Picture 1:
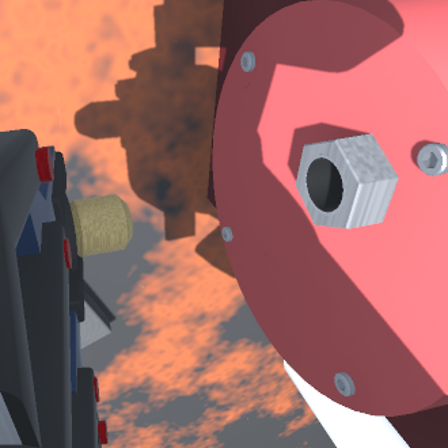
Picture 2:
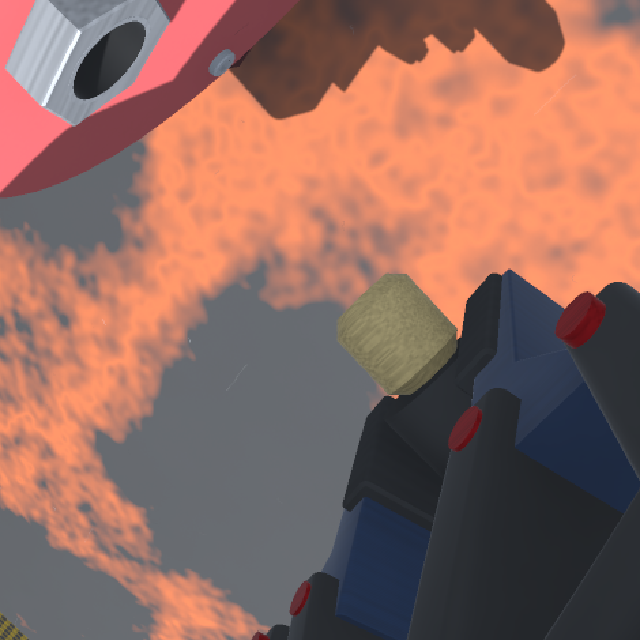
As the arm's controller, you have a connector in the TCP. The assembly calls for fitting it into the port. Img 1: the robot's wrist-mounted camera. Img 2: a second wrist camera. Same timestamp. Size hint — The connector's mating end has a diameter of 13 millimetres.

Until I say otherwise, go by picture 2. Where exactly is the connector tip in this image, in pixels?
(361, 296)
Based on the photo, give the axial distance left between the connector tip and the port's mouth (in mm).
51.0
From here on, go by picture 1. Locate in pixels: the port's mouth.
(323, 185)
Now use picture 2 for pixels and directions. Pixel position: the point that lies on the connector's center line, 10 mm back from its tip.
(412, 350)
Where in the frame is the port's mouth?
(109, 60)
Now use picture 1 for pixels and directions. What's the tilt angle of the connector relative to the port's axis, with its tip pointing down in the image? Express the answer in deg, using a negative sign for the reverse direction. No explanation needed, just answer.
1
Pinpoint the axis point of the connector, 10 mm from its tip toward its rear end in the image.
(84, 227)
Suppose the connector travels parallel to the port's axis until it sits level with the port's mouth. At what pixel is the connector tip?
(324, 184)
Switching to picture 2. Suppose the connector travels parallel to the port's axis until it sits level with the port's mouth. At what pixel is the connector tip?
(108, 62)
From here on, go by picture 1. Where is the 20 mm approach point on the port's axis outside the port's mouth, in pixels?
(249, 198)
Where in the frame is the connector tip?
(126, 220)
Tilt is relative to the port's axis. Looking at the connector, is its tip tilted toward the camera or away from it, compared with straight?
away
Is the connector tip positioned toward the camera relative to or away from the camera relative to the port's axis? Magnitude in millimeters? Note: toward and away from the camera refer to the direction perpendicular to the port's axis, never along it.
0.3 mm toward
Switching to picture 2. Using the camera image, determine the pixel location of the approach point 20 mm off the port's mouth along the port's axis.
(200, 146)
